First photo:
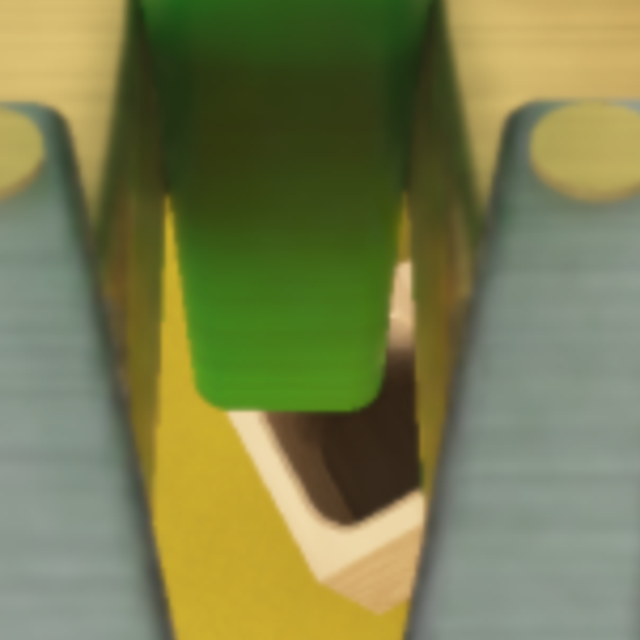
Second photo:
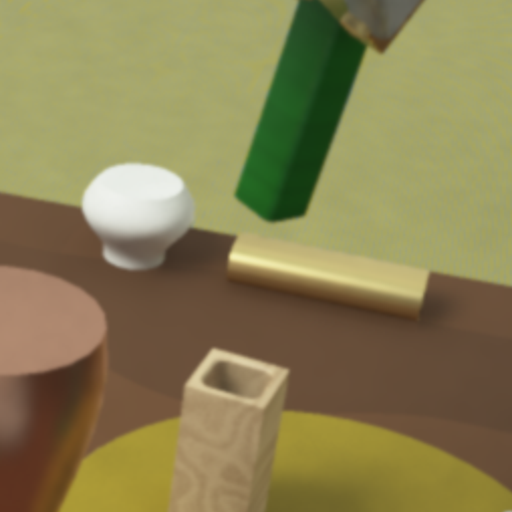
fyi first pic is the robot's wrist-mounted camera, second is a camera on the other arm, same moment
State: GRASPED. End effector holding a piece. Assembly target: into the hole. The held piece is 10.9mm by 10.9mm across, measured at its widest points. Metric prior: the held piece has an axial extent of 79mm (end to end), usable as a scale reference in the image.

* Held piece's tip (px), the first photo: (287, 318)
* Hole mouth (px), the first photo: (364, 419)
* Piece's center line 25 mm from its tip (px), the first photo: (286, 197)
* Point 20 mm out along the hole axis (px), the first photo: (324, 378)
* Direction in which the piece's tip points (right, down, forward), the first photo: [0.02, 0.35, 0.94]
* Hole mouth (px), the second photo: (237, 377)
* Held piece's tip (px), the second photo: (269, 205)
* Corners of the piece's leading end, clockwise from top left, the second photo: (228, 194), (270, 186), (310, 216), (268, 225)
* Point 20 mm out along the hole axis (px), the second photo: (251, 286)
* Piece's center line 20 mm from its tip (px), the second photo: (304, 106)
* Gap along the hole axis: 0.0366 m
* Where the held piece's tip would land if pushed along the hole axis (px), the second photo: (242, 376)
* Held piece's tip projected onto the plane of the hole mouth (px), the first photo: (366, 401)
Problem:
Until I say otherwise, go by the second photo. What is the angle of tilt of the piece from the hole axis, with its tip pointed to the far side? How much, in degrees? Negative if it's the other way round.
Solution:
2
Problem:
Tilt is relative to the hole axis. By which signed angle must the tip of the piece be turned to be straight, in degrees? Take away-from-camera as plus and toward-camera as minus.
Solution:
-2°
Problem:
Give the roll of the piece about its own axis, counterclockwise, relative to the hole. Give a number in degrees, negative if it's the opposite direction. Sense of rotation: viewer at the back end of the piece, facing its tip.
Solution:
-28
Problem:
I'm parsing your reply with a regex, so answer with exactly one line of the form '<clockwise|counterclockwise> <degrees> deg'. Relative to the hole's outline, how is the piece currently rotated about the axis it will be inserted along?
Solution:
clockwise 28 deg
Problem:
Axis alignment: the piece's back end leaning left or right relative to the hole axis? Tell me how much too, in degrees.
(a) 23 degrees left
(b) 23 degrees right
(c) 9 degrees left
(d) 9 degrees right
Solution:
d
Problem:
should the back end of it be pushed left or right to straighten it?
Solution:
left
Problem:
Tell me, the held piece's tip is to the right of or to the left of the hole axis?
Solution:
Right
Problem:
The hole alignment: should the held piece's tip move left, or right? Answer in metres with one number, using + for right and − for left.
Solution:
-0.0009
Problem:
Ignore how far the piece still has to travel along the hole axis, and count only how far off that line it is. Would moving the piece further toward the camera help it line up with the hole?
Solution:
Yes
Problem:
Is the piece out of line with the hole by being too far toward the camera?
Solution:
No
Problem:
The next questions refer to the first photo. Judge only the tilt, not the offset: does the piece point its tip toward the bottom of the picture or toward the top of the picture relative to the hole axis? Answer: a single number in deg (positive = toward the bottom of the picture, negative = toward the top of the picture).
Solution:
5
